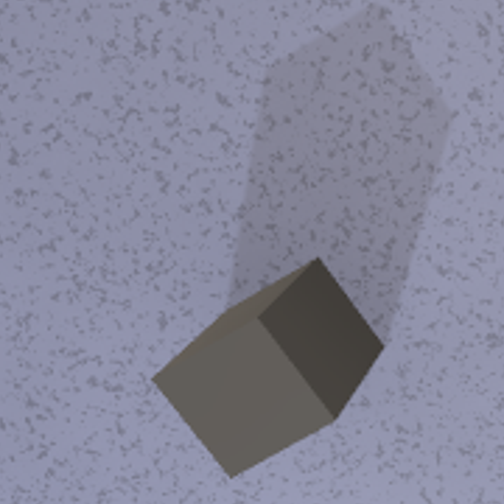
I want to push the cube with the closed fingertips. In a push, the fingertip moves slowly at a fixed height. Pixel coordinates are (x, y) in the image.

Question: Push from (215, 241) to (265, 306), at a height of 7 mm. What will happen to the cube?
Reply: It slides along with almost no turn.
